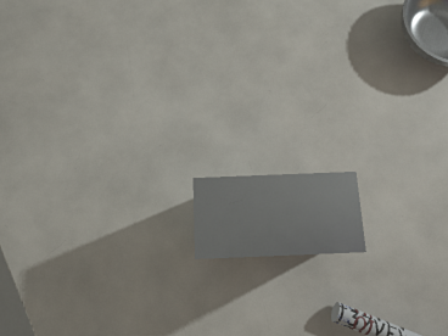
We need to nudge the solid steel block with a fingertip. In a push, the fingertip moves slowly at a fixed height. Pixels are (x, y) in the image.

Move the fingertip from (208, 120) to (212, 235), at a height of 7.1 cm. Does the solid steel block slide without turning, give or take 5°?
No.
